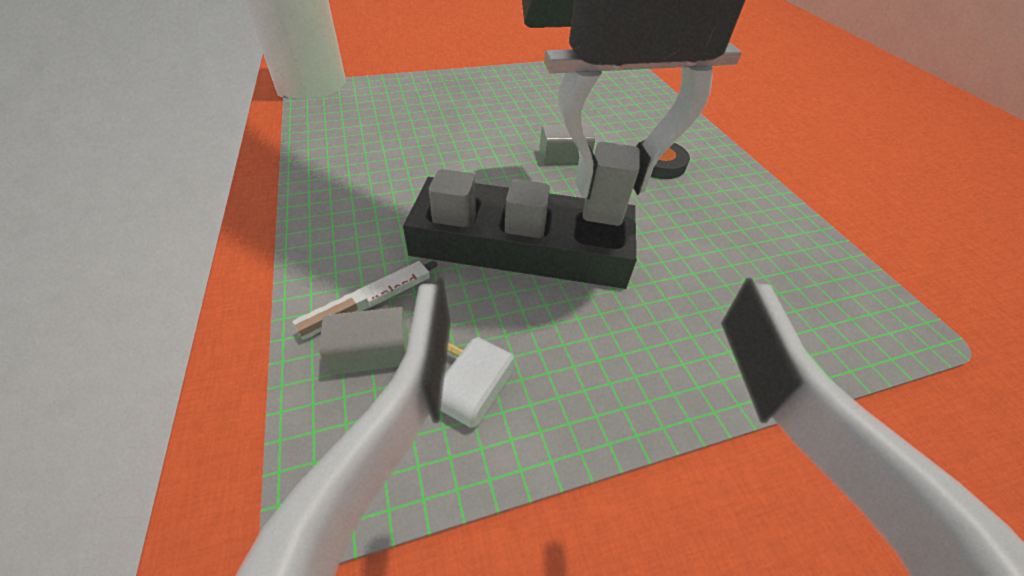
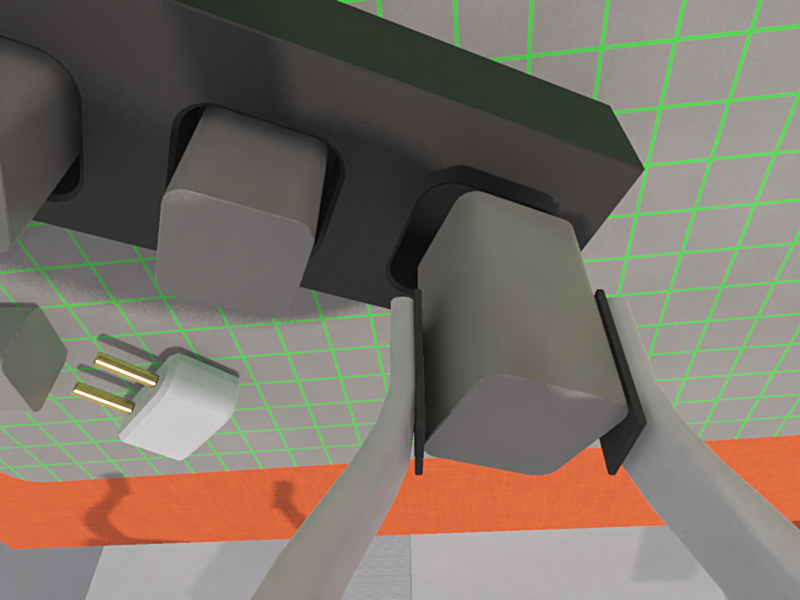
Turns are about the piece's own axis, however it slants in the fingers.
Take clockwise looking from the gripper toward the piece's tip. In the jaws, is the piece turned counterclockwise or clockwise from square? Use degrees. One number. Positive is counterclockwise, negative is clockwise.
-21.6
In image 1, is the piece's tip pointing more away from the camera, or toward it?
Away
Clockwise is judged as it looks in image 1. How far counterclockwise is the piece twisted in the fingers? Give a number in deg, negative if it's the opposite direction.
-21.6
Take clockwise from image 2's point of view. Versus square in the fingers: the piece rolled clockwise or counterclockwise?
Clockwise
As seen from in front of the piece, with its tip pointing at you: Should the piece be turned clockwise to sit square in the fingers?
Yes
